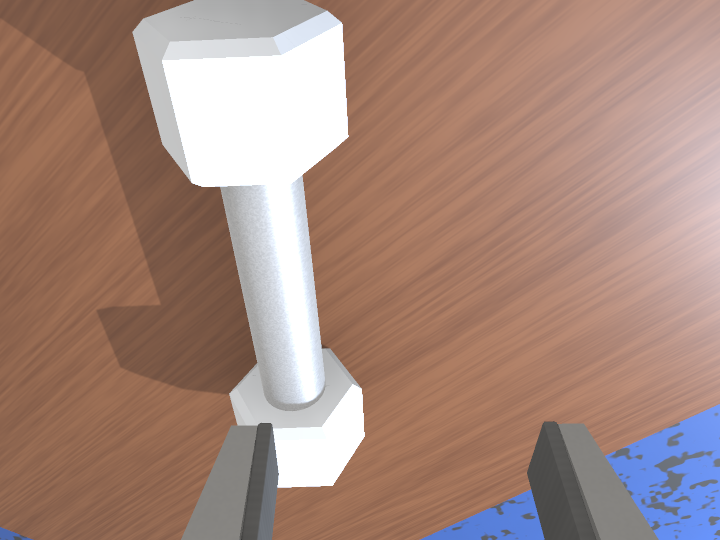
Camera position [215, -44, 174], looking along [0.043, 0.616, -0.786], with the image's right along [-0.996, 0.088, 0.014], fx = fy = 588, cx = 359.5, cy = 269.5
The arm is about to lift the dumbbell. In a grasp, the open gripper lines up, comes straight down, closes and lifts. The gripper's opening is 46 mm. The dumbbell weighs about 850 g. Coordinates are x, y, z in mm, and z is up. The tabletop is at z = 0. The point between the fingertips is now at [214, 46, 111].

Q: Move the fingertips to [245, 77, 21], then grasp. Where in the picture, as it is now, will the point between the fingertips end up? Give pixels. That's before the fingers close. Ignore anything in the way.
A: [294, 279]

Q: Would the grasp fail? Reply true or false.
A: false
